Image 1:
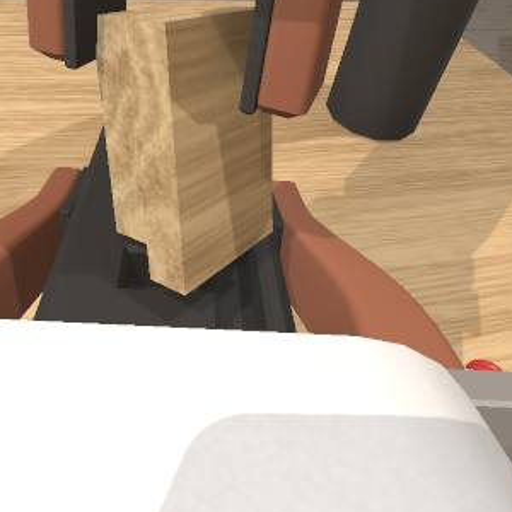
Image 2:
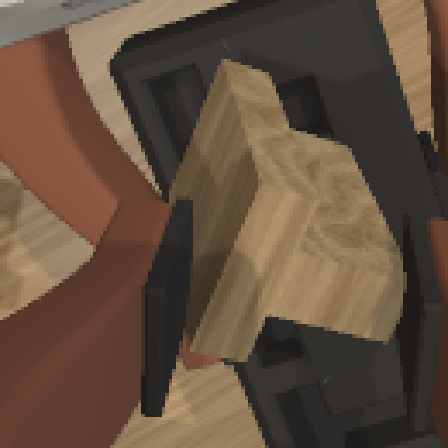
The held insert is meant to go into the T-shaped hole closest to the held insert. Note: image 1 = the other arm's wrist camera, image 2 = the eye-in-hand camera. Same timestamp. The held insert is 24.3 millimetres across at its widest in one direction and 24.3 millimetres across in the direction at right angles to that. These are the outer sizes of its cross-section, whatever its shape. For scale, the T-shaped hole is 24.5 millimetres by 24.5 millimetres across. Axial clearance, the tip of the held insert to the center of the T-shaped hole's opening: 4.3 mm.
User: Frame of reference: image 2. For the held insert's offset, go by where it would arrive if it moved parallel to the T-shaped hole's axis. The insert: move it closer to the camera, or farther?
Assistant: Closer

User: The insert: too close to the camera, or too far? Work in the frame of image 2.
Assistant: Too far

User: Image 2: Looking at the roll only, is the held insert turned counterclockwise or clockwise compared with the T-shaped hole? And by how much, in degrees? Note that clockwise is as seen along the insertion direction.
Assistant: 41° clockwise

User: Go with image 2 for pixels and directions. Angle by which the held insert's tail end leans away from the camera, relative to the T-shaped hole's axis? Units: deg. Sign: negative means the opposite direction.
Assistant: 6

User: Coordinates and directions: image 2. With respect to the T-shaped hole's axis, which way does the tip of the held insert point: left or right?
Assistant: left

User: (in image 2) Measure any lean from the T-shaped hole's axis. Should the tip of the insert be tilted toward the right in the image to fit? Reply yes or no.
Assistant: yes
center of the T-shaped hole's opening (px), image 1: (193, 269)
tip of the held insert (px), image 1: (180, 239)
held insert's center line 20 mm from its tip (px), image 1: (172, 135)
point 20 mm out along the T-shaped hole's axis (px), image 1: (202, 176)
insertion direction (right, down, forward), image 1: [-0.08, 0.87, 0.48]
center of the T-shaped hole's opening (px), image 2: (246, 131)
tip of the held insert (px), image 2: (267, 150)
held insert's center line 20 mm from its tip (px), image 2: (288, 212)
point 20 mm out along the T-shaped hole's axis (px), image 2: (239, 175)
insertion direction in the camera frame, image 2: [-0.03, -0.34, 0.94]
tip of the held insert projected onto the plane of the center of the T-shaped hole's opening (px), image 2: (268, 142)
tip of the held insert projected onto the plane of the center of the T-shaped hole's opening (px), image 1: (178, 257)
